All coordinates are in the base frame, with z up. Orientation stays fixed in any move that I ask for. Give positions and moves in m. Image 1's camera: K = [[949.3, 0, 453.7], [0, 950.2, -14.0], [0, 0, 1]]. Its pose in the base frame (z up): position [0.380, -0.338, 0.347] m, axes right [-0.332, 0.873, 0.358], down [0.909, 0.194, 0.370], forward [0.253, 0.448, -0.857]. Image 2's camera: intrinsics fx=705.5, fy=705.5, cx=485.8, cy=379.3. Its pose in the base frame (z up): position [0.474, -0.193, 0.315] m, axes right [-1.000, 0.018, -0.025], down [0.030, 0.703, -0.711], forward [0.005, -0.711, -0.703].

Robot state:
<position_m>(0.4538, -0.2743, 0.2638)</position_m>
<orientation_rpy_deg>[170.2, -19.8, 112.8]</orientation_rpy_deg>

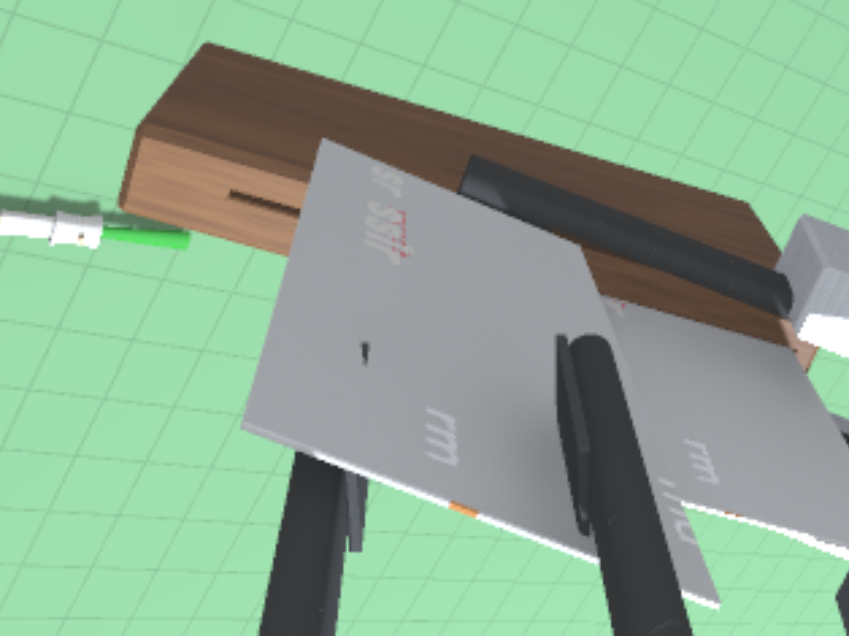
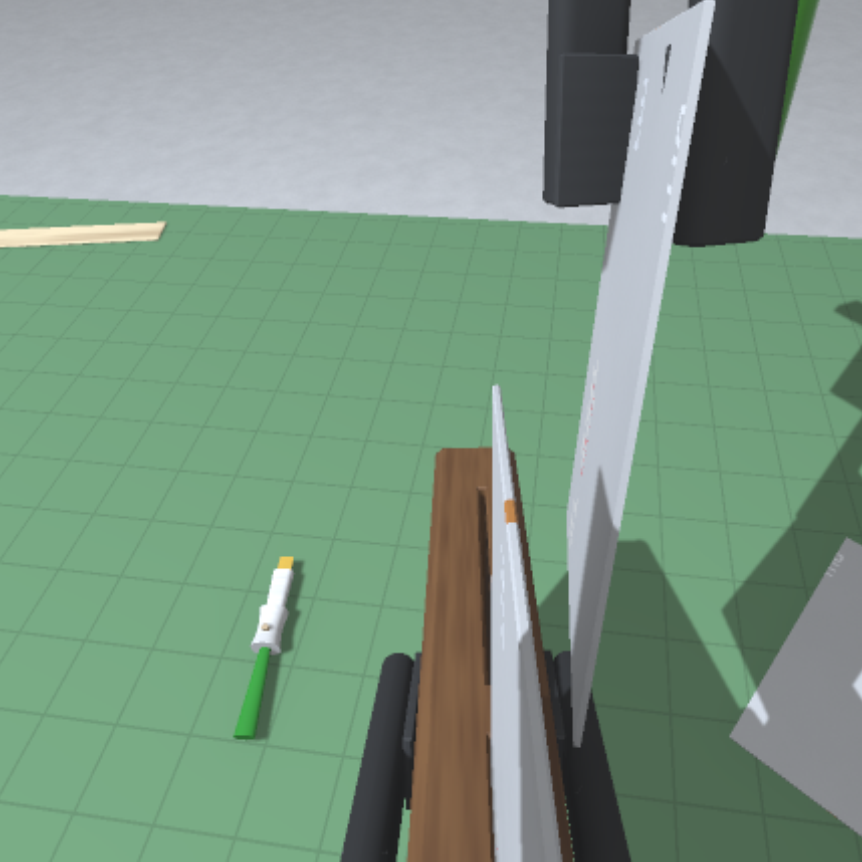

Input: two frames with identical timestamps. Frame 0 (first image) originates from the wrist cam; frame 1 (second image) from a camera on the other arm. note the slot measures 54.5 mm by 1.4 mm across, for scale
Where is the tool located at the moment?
(0.4538, -0.2743, 0.2638)
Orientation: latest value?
[170.2, -19.8, 112.8]
